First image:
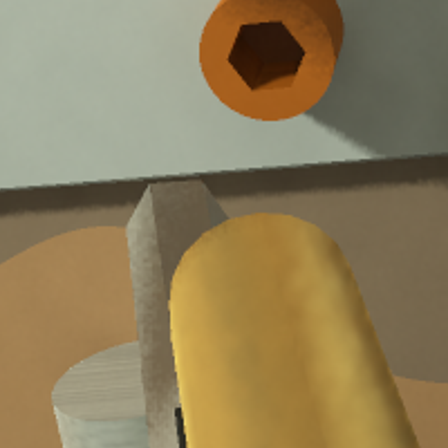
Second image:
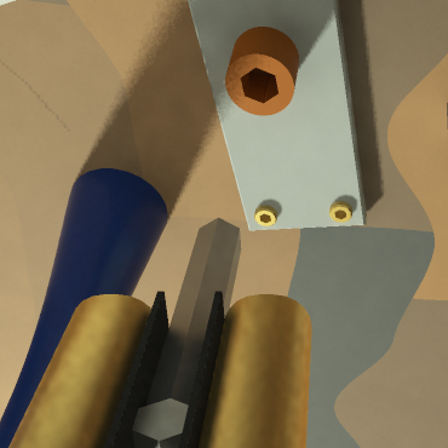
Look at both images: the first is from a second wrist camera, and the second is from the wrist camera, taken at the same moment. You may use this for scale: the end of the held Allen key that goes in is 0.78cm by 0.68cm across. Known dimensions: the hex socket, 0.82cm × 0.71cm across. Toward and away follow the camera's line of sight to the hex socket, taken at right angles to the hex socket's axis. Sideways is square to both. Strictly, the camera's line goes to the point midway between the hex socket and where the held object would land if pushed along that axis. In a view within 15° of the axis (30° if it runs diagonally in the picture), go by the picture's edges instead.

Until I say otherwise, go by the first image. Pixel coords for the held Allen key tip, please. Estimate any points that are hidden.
(177, 220)

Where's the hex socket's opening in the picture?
(266, 56)

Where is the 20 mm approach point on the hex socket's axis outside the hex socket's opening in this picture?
(235, 121)

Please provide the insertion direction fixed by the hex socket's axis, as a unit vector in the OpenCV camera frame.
[0.23, -0.18, 0.96]

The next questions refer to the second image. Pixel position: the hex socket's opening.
(259, 85)

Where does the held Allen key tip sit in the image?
(220, 237)

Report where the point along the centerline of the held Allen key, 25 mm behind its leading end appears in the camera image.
(201, 315)

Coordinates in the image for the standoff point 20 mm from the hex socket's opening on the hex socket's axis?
(245, 145)

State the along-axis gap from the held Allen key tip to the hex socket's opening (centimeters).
4.49 cm

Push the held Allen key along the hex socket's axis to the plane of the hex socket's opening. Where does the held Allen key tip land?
(255, 88)

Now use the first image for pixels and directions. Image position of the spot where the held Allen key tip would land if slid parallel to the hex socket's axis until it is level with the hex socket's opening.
(260, 47)

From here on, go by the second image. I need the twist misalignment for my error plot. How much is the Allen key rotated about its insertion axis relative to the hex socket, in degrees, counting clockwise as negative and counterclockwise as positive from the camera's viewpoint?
-7°

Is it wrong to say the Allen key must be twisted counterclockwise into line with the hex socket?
No

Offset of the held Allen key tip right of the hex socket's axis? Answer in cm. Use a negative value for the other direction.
-0.07

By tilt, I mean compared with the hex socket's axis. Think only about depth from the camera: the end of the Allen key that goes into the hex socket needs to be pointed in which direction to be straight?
Toward the camera

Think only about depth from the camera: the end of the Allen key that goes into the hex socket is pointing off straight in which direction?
Away from the camera

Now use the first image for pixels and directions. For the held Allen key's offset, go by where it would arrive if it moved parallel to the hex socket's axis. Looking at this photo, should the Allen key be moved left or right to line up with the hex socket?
It should be moved right.

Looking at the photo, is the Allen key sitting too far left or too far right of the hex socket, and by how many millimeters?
Too far left, 0.9 mm
